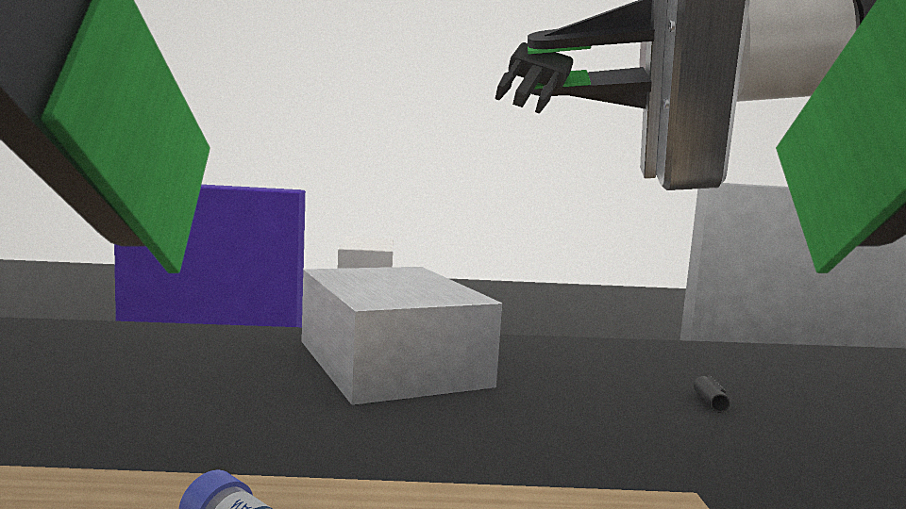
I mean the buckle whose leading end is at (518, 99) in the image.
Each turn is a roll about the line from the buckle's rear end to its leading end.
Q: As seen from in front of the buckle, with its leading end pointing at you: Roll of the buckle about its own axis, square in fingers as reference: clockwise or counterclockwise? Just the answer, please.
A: clockwise
